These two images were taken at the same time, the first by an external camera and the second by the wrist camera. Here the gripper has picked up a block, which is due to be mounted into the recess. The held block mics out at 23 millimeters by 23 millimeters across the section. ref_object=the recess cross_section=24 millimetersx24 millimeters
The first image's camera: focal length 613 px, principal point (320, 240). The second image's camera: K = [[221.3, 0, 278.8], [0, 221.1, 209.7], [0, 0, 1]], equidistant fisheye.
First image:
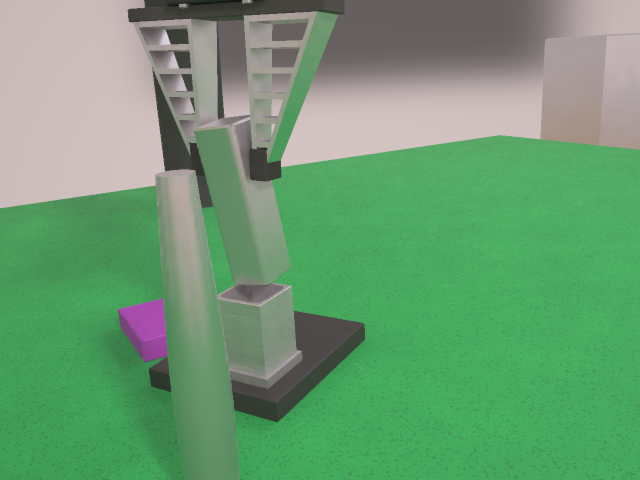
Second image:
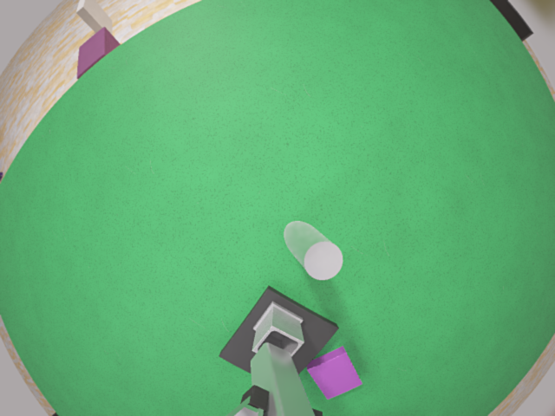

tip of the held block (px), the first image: (262, 275)
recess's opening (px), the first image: (252, 291)
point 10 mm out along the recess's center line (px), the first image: (250, 272)
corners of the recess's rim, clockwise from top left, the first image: (217, 296), (246, 280), (286, 286), (258, 303)
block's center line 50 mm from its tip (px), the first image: (239, 179)
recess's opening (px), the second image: (277, 347)
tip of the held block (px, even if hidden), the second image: (270, 358)
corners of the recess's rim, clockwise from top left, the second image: (272, 329), (300, 343), (282, 363), (255, 350)
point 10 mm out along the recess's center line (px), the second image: (277, 354)
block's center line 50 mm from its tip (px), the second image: (280, 403)
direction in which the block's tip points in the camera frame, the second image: [-0.14, 0.07, 0.99]
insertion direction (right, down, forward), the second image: [0.00, 0.02, 1.00]
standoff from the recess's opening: 5 mm
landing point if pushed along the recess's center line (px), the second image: (270, 354)
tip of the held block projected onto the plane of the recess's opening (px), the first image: (263, 285)
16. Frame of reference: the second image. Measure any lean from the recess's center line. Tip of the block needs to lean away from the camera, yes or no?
No
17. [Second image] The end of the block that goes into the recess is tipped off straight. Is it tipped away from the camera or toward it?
away
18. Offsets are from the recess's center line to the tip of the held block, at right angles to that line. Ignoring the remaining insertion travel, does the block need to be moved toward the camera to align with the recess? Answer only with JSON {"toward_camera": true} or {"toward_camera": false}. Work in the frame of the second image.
{"toward_camera": true}
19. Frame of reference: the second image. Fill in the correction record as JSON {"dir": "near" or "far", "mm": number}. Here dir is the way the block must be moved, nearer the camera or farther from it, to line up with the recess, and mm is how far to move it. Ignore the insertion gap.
{"dir": "near", "mm": 7}
